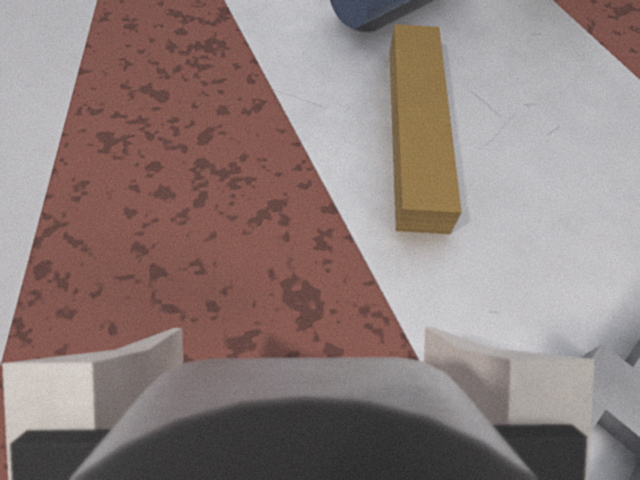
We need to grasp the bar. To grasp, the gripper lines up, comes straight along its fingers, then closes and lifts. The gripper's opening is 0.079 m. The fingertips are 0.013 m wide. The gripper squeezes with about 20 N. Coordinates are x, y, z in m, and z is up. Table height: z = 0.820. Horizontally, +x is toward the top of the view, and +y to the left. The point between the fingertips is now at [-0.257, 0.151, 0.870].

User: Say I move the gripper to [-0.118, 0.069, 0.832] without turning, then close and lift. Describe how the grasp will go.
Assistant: It's held firmly, and lifts cleanly.

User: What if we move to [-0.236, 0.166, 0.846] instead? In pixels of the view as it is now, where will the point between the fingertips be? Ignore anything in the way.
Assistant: [267, 314]
